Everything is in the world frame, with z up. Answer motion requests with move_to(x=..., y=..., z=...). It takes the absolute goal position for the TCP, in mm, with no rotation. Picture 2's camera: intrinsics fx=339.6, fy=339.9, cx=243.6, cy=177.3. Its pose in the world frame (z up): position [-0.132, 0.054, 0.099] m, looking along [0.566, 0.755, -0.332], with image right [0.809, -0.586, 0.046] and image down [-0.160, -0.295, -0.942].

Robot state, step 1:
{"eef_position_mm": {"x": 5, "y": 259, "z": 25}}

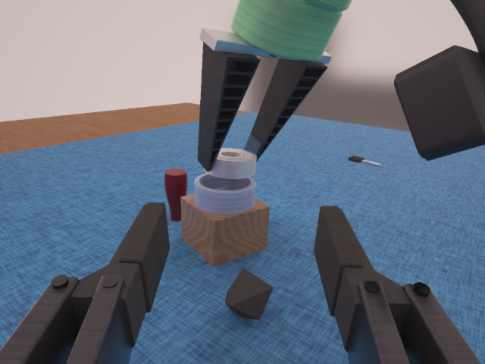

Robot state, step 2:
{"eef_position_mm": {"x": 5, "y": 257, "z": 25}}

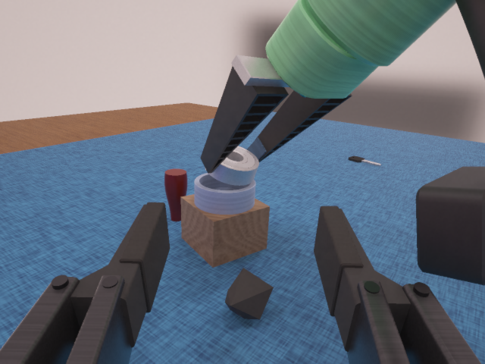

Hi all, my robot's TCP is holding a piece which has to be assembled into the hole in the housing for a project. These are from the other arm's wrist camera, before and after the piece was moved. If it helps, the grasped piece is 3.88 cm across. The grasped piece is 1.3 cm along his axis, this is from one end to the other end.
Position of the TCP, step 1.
{"x": 5, "y": 259, "z": 25}
